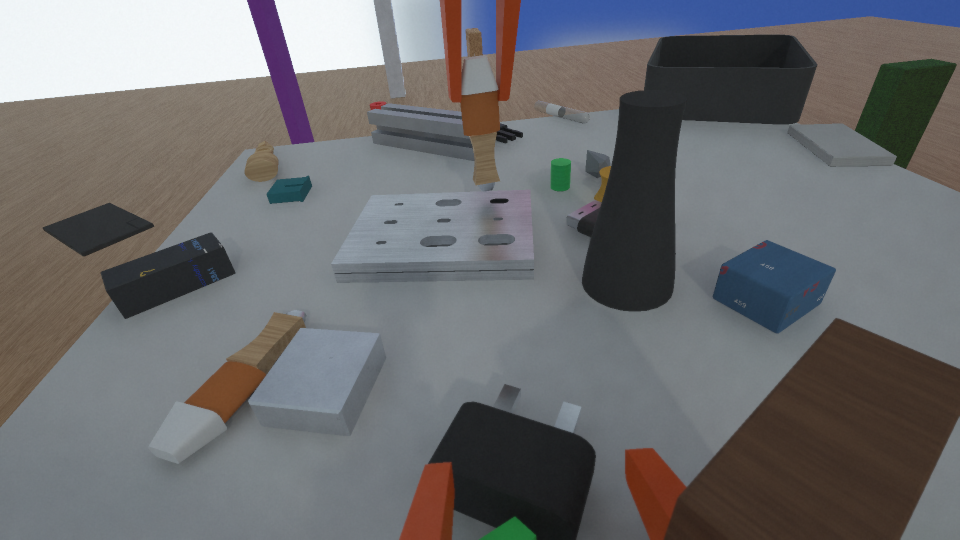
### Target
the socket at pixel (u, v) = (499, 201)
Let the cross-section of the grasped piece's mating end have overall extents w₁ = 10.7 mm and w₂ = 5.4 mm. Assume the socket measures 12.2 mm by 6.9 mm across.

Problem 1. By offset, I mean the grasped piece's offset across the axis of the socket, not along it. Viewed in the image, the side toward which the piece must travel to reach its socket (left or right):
Right
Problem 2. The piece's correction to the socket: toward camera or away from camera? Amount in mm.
Toward camera, 5.8 mm.
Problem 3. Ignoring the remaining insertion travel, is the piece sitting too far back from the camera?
Yes.
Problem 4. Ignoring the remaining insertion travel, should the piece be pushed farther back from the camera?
No.
